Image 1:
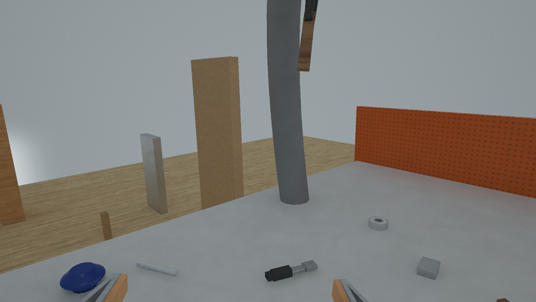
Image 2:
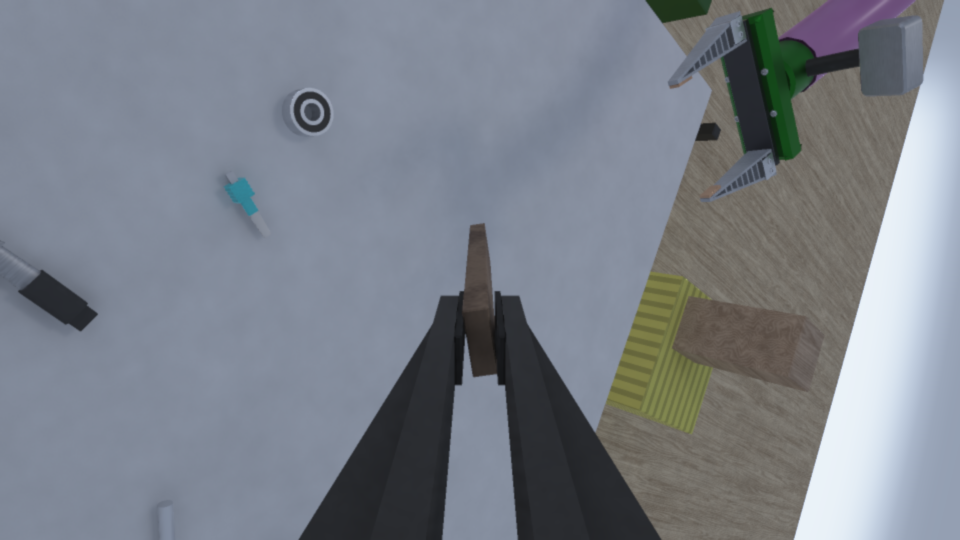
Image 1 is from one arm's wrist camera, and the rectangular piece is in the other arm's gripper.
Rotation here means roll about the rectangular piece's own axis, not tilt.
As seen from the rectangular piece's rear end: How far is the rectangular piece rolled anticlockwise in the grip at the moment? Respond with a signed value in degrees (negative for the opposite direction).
8
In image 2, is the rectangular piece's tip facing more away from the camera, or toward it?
Away
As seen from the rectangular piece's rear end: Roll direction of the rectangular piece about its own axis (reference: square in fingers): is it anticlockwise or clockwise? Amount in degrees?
Anticlockwise, 8 degrees
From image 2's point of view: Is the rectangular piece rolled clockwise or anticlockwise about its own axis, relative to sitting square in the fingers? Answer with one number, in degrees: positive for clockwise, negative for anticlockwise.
-8
